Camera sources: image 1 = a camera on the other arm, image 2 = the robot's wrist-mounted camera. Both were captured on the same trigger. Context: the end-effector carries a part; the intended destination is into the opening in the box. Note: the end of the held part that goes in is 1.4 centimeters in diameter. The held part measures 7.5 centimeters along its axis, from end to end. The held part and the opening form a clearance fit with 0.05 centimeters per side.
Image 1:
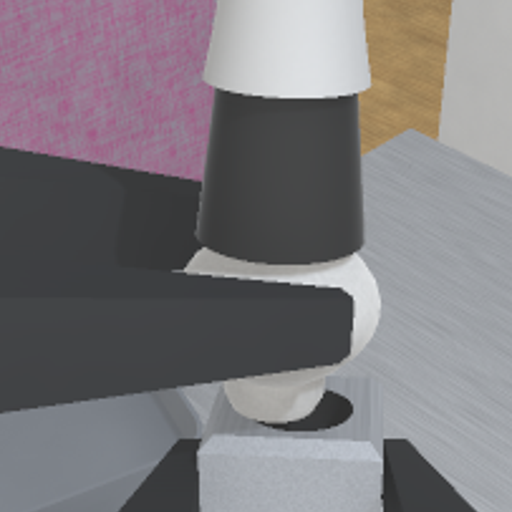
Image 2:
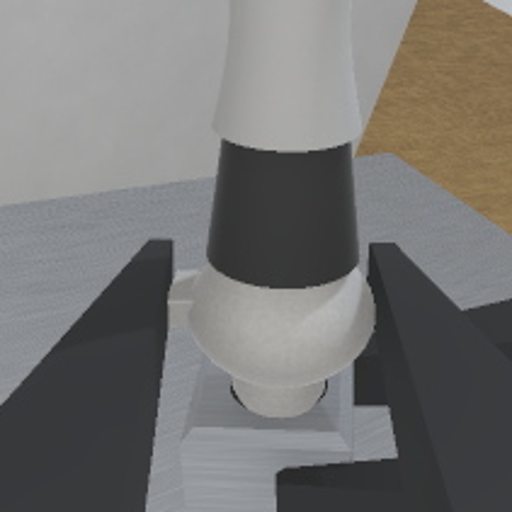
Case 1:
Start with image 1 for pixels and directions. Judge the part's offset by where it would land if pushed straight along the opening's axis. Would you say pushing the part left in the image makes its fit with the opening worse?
Yes
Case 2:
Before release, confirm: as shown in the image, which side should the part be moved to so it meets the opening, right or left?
Right
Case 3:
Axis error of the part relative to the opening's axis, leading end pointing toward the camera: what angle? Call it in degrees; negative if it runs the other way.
-3
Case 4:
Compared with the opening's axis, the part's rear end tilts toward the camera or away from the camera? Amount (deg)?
3° toward
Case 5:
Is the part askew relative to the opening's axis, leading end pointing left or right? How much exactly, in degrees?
2° left
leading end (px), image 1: (273, 402)
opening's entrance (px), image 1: (299, 407)
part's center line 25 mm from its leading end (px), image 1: (280, 228)
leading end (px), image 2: (277, 394)
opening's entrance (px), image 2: (278, 384)
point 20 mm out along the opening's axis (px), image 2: (274, 272)
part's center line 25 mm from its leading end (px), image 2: (282, 246)
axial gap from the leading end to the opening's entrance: 0.9 mm
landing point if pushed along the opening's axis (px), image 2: (278, 399)
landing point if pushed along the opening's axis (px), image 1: (273, 407)
